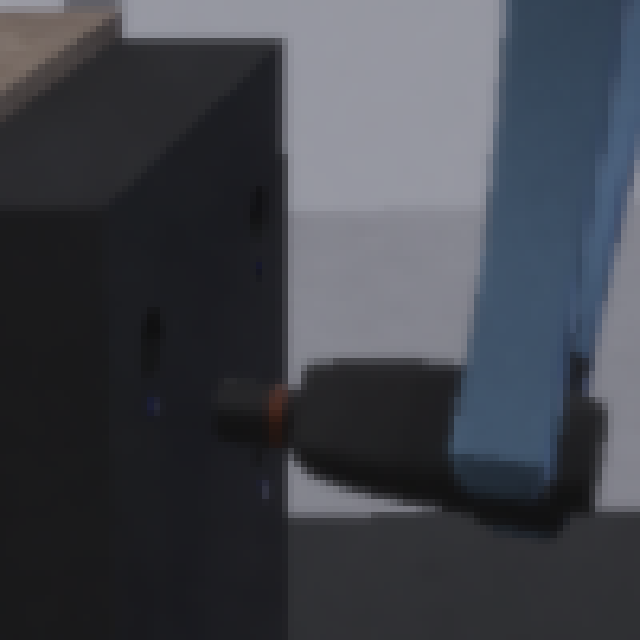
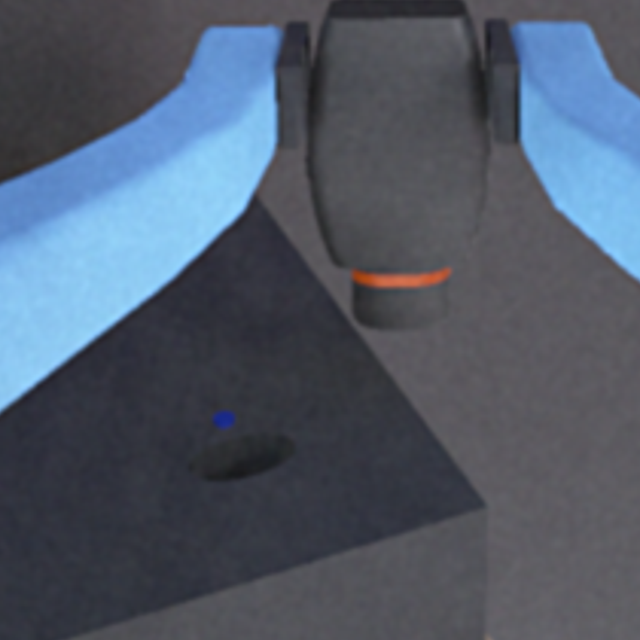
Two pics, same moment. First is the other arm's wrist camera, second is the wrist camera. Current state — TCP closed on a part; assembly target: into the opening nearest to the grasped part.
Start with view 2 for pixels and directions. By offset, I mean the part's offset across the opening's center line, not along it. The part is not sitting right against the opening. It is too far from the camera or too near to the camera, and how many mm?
Too far from the camera, by 7.1 mm.

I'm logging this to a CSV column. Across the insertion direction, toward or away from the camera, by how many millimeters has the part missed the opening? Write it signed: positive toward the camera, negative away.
-7.1

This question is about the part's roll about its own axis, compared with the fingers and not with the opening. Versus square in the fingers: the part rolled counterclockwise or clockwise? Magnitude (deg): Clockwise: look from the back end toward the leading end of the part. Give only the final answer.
clockwise, 1 degree

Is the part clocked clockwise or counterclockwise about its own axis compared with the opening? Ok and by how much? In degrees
clockwise, 25 degrees

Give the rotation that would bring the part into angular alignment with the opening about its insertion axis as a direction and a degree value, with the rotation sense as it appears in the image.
anticlockwise 25 deg

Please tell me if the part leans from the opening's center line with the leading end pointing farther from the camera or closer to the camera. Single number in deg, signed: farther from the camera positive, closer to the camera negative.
-6

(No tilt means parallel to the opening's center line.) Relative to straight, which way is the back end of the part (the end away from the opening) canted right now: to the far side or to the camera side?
Far side

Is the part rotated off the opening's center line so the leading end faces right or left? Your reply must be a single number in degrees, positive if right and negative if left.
0
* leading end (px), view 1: (222, 409)
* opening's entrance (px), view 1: (150, 343)
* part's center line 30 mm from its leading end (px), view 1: (585, 456)
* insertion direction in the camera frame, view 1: [-0.97, -0.05, 0.24]
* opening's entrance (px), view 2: (243, 456)
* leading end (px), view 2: (400, 319)
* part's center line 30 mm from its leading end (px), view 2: (396, 18)
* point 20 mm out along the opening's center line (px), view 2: (236, 266)
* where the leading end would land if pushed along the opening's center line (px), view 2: (400, 403)
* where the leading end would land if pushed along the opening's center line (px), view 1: (111, 406)
